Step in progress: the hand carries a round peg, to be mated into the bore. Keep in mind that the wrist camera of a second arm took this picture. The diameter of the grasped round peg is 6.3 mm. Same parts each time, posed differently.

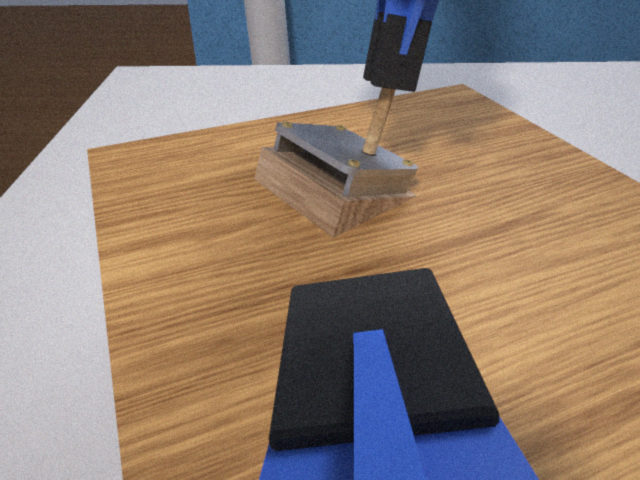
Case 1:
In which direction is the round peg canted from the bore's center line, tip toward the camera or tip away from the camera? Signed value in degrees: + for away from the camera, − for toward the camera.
0
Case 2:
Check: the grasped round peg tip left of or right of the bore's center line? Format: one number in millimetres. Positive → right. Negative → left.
-0.1
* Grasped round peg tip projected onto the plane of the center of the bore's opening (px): [368, 152]

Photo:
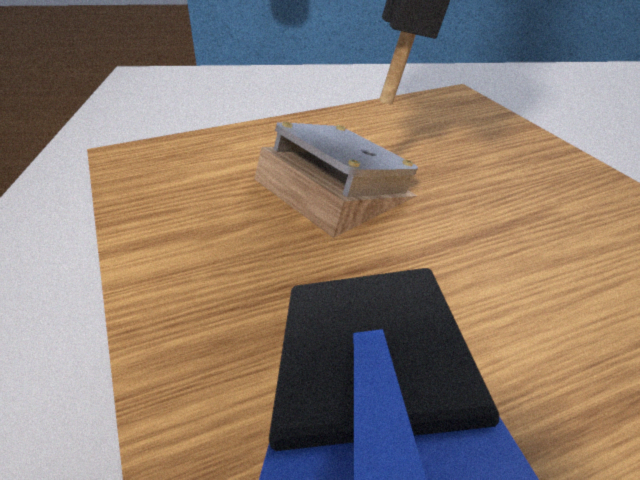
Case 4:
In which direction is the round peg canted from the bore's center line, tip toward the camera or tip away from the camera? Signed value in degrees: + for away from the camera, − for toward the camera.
9
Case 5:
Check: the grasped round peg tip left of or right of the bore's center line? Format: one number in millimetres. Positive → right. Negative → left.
0.5
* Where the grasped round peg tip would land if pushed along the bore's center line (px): [369, 154]

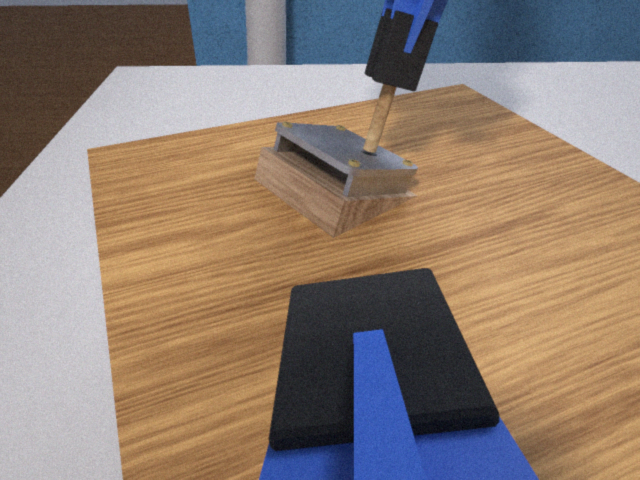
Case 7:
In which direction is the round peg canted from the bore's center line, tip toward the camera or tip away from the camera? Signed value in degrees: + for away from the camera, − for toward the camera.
0
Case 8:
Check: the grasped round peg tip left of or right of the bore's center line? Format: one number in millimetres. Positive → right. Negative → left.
0.0
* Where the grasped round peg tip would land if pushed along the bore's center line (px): [368, 152]
